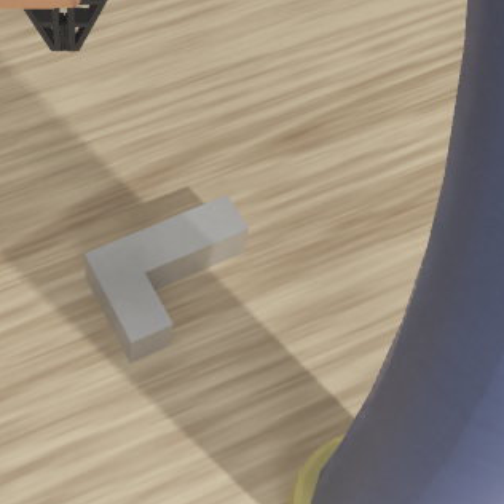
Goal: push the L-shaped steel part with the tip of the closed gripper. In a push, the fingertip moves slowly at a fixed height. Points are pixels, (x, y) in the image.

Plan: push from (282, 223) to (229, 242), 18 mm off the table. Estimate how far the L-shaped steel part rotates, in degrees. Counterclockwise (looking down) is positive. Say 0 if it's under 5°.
0
